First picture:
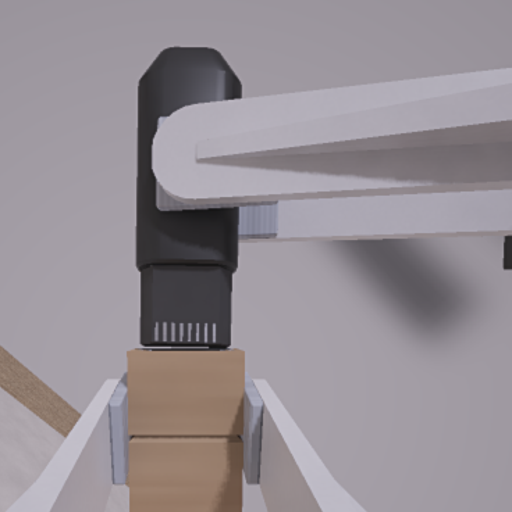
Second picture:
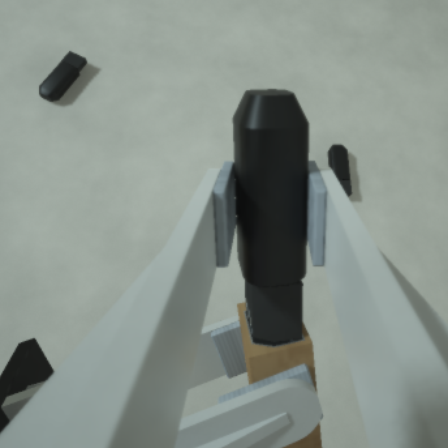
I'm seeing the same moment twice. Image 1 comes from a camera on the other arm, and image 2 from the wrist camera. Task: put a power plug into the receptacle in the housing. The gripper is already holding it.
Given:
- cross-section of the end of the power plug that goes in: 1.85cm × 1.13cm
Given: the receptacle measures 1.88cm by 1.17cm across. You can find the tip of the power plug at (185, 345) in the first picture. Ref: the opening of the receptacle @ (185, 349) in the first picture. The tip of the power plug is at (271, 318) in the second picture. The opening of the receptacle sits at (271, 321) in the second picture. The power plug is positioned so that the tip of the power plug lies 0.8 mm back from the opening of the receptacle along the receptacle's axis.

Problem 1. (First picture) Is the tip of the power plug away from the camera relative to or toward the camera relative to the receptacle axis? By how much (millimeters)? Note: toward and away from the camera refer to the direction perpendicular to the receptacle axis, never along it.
0.0 mm

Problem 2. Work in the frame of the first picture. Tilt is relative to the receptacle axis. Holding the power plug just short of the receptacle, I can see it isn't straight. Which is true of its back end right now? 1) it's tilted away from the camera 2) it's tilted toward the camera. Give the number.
1

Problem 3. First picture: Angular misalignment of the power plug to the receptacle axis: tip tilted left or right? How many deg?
Left, 1°
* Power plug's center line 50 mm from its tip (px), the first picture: (189, 97)
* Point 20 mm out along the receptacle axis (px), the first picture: (185, 249)
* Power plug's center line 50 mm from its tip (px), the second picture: (269, 122)
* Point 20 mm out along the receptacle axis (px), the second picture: (262, 251)
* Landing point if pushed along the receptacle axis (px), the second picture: (271, 321)
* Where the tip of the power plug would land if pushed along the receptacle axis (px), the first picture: (185, 349)
